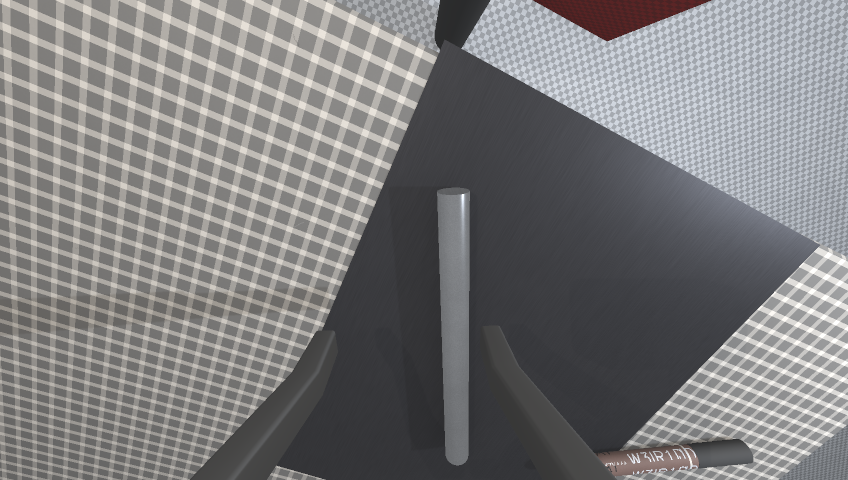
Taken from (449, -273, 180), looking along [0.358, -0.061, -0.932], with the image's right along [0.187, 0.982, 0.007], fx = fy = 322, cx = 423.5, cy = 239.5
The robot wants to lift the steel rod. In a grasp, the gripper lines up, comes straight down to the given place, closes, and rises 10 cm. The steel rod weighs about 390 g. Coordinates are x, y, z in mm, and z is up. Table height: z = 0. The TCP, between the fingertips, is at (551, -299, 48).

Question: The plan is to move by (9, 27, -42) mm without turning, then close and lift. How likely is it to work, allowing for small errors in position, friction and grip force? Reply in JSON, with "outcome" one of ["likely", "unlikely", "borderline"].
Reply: {"outcome": "likely"}

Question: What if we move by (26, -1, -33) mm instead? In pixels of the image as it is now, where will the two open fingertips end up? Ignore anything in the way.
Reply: (359, 340) and (474, 337)

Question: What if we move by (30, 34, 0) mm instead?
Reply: (414, 377) and (550, 374)
